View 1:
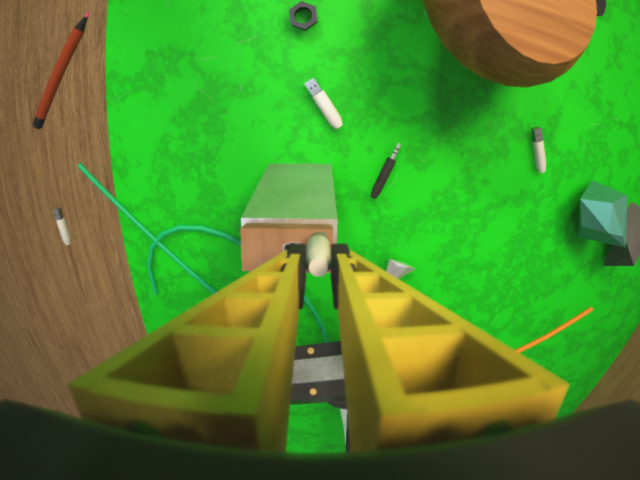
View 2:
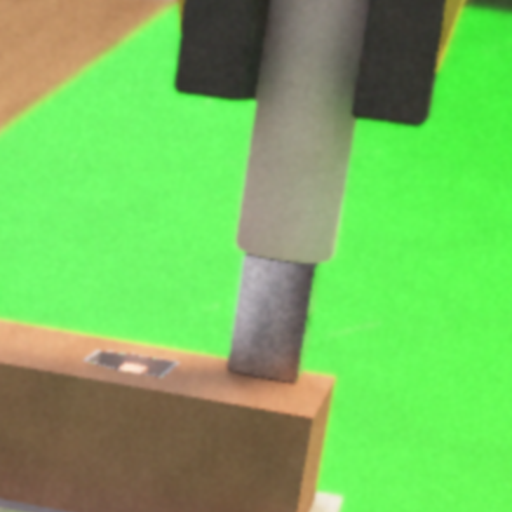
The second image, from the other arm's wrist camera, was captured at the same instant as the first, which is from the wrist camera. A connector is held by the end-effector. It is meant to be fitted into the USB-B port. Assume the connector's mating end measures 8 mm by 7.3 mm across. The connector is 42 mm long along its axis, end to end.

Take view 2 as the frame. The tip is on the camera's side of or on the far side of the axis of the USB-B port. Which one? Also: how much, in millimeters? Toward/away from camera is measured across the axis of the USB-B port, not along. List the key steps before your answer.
View 2: tip at (265,372), USB-B port at (130,362)
View 1: tip at (318,239), USB-B port at (291,251)
Let g be the gap along the axis, d the offset away from view 2's camera, and s the offset to the right in view 2
s ≈ 13.5 mm
In view 2 it looks 0.8 mm out along the axis: 0.98 g + 0.19 d - 0.01 s = 0.8
In view 1 it looks -8.8 mm out along the axis: 0.28 g - 0.88 d - 0.39 s = -8.8
Solving: g = 0.2 mm, d = 4.1 mm
Answer: far side, 4.1 mm
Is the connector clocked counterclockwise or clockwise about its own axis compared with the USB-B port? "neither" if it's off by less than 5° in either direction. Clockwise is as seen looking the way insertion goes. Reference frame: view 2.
neither
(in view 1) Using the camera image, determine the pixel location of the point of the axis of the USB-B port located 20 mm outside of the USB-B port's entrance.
(288,264)
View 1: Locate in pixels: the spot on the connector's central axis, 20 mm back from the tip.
(318,251)
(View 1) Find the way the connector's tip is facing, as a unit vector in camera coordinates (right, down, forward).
[0.00, -0.23, 0.97]
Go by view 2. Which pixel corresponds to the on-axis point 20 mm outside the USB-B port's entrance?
(157,159)
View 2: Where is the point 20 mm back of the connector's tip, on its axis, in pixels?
(296,173)
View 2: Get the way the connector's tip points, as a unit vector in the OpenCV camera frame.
[-0.13, 0.95, 0.28]
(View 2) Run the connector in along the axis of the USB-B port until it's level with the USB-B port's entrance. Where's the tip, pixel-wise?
(264,373)
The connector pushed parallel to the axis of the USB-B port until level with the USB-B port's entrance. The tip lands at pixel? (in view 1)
(318,239)
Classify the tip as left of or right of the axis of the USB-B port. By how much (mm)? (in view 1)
right, 12.8 mm
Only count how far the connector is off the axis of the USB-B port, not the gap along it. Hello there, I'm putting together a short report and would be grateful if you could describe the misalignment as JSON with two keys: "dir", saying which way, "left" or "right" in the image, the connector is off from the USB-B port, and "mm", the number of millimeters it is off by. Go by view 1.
{"dir": "right", "mm": 12.8}
